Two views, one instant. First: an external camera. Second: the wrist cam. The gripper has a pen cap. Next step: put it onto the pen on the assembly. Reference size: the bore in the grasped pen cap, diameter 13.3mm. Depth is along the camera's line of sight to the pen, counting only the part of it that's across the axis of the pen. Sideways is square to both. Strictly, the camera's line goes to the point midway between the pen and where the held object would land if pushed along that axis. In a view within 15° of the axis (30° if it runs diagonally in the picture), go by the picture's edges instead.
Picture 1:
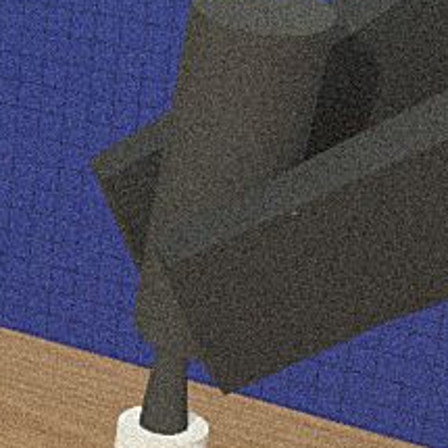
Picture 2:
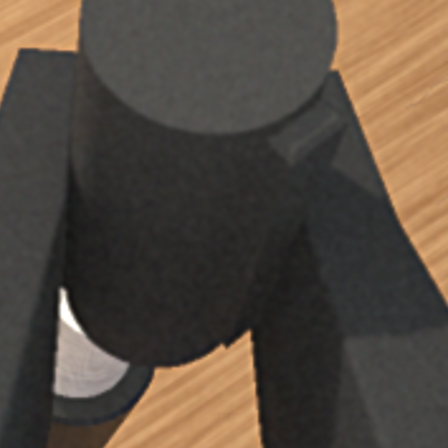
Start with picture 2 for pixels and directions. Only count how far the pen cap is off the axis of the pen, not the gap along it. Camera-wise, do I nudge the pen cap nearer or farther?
farther

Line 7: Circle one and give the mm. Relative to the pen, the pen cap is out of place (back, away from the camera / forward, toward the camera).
Forward, toward the camera, 2.9 mm

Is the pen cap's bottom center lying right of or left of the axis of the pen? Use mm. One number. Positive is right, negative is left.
3.8

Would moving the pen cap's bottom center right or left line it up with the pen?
Left

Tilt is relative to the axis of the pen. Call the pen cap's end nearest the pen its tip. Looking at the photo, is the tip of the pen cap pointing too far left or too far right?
It's pointing too far right.

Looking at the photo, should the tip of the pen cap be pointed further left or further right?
It should be pointed further left.

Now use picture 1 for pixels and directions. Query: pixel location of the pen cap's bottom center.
(196,328)

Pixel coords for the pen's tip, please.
(171,348)

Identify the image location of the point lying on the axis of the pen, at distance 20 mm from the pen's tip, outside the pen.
(187,199)

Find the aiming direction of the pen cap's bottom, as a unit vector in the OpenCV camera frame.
[-0.06, 0.83, 0.56]

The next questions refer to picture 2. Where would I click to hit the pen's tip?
(129,242)

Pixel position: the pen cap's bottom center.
(154,282)

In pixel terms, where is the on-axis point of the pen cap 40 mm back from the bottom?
(201,51)

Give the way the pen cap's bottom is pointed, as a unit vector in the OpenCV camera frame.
[0.02, 0.48, 0.88]

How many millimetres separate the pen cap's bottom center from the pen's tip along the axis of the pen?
1.4 mm

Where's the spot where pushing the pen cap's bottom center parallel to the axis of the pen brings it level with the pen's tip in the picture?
(150,288)

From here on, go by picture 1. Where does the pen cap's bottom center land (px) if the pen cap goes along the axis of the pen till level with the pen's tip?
(195,338)
